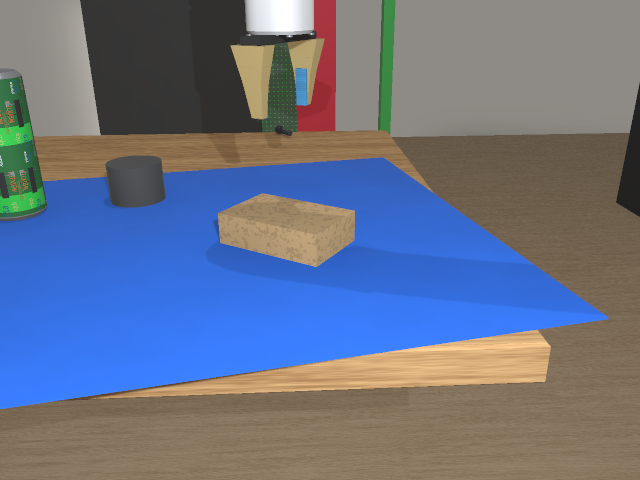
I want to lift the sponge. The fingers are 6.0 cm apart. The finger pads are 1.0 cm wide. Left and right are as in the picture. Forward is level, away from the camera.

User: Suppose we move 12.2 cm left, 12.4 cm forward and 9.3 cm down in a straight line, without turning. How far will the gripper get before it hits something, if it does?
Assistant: About 19.0 cm
